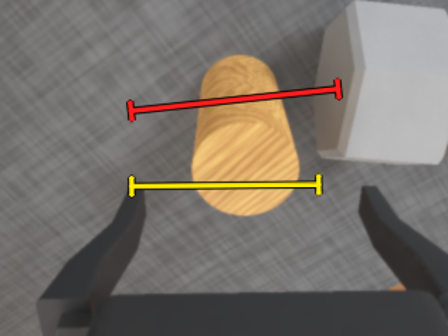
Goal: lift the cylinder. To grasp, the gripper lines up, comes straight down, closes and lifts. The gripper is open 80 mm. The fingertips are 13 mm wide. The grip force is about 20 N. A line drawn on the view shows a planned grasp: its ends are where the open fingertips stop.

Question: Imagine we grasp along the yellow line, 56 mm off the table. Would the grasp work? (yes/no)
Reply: no
